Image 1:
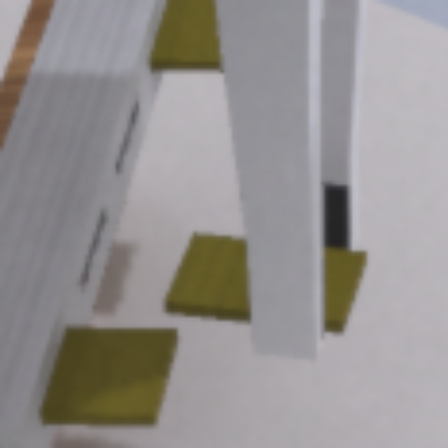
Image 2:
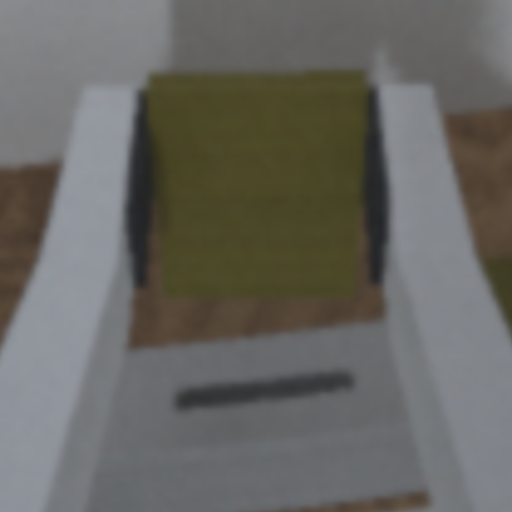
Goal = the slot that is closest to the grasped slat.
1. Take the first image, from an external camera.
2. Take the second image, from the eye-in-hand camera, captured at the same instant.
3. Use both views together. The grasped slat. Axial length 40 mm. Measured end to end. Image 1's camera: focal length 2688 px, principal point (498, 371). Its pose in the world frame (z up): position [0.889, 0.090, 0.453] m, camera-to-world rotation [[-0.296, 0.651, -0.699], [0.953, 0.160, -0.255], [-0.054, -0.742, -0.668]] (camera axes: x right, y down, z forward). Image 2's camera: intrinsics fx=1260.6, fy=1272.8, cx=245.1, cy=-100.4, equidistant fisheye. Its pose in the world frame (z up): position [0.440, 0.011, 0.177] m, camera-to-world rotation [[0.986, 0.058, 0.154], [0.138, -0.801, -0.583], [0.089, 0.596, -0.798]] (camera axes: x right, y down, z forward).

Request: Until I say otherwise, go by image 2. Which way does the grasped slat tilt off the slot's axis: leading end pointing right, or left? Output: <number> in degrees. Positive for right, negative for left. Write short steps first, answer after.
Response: Leading end at (259, 290)
30 mm back along its center line: (257, 140)
If it were straight, that would be at (243, 154)
The difference has a component of 16.2 px right
At about 7.79 px/mm, that's 16.2 / 7.79 = 2.1 mm
Its back end leans asin(2.1 / 30) = 4° that way, so its leading end points left
So: -4
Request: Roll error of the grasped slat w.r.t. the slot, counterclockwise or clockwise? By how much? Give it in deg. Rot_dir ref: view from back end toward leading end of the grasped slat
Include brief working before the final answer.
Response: Across its leading end, its midline runs from (164, 290) to (353, 289)
Matched to the slot, that would run from (164, 297) to (353, 282)
So it's rolled about 5° clockwise
So: Clockwise, 5 deg
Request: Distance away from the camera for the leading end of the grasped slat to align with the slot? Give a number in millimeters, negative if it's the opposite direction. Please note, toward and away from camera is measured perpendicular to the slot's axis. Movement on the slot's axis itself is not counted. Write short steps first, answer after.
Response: Image 2: leading end at (259, 290), slot at (264, 389)
Image 1: leading end at (178, 272), slot at (93, 249)
Let g be the gap along the axis, d the offset away from image 2's camera, and s the offset to the right in image 2
s ≈ 1.1 mm
In image 2 it looks 14.4 mm out along the axis: 0.52 g + 0.86 d = 14.4
In image 1 it looks 19.0 mm out along the axis: 0.97 g + 0.16 d - 0.19 s = 19.0
Solving: g = 18.9 mm, d = 5.3 mm
So: -5.3
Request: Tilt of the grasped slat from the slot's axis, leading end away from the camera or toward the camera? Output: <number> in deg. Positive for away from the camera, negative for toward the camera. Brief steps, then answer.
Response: If it were straight, the grasped slat would be seen about 35° from end-on
It's seen about 40° from end-on
Its back end leans 40 - 35 = 5° away from the camera, so its leading end points toward the camera
So: -5
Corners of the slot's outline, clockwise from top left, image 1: (104, 204), (106, 217), (82, 296), (80, 283)
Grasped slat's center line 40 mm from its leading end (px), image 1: (353, 292)
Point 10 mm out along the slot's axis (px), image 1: (137, 250)
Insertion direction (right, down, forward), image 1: [-0.99, -0.02, 0.10]
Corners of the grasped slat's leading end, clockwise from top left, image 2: (165, 281), (353, 280), (354, 298), (164, 299)
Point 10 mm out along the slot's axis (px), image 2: (260, 355)
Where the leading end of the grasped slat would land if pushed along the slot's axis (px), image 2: (267, 359)
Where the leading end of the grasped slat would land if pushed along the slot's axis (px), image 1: (96, 271)
